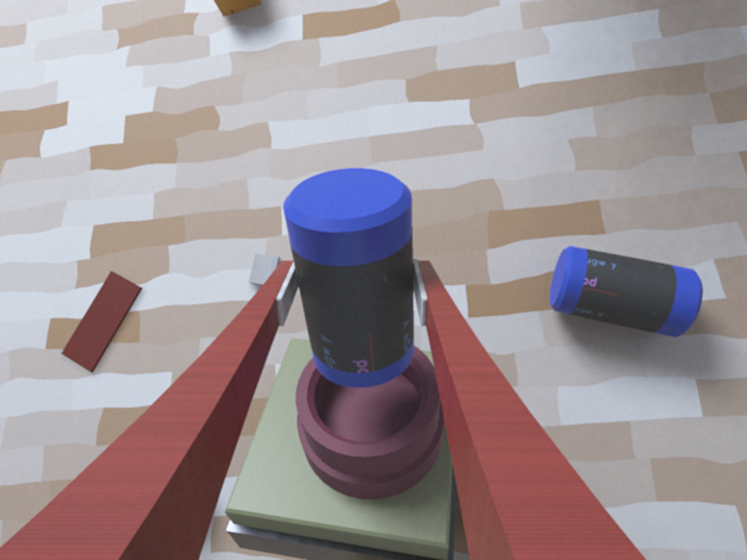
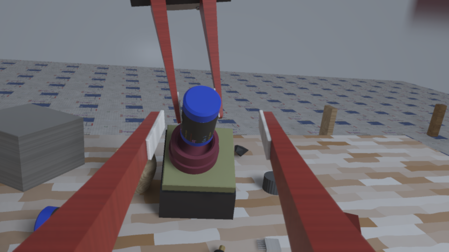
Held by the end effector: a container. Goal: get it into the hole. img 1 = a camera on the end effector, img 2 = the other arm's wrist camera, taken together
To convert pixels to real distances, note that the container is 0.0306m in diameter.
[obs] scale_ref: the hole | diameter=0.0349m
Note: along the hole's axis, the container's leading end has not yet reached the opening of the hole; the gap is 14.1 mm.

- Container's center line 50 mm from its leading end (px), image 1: (348,205)
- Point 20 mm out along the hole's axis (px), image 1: (362,348)
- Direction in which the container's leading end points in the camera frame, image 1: [0.06, 0.80, 0.60]
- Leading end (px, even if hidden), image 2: (196,132)
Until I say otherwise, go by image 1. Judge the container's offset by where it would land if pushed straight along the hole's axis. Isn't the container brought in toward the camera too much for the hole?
No
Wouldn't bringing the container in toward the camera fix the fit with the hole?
Yes
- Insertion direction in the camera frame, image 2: [-0.14, 0.60, 0.78]
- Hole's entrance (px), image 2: (195,139)
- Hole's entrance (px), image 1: (367,387)
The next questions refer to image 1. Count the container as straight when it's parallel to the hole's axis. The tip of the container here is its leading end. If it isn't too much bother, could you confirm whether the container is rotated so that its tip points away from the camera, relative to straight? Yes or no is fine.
No
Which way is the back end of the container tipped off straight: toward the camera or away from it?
The back end is tipped away from the camera.
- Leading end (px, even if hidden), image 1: (363,352)
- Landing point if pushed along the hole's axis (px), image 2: (195,141)
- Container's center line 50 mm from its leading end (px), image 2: (202,102)
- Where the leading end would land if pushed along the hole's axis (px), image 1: (367,379)
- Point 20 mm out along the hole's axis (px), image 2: (196,126)
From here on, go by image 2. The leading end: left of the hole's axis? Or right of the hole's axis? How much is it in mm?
Right, 0.7 mm
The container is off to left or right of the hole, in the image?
Right
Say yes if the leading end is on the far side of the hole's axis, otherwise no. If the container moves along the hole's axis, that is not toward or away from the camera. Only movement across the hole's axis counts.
No
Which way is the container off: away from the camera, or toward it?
toward
